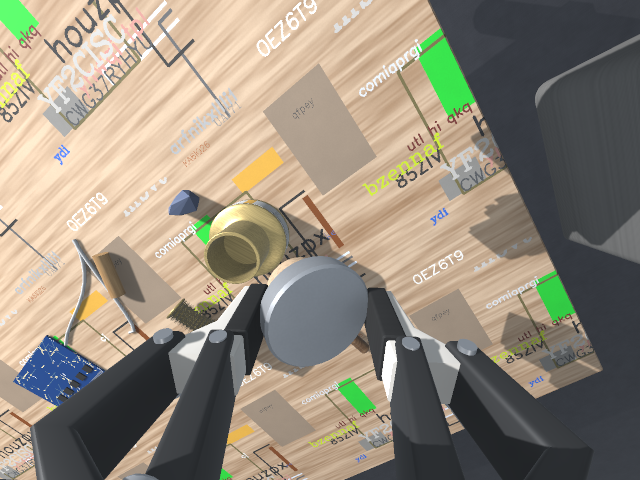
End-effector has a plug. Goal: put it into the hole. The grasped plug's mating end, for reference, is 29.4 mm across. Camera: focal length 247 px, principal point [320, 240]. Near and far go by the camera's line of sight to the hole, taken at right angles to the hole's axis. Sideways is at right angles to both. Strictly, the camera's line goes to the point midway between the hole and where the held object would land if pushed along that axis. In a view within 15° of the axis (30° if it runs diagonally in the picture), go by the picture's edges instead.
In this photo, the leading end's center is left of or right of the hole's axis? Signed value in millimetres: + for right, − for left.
+35.5

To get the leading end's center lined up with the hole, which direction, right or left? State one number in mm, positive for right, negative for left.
-35.5

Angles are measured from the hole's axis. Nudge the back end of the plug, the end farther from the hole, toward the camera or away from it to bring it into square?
Away from it

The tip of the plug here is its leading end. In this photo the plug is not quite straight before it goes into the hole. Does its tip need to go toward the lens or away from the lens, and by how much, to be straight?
Toward the lens, 15°

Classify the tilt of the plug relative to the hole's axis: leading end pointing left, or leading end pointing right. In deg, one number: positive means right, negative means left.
-22

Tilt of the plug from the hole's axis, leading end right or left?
left

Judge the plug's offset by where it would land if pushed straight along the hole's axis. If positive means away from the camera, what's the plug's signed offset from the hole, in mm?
-25.9 mm

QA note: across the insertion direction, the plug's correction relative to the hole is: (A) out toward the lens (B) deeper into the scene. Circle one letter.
B
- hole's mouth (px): [231, 259]
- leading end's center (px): [296, 285]
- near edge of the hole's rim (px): [242, 239]
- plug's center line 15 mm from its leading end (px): [309, 301]
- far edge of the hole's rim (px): [221, 278]
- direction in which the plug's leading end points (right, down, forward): [-0.42, -0.28, 0.86]
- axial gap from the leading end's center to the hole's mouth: 38.3 mm
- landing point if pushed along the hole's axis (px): [303, 253]
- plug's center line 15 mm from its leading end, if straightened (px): [292, 304]
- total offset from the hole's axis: 44.0 mm
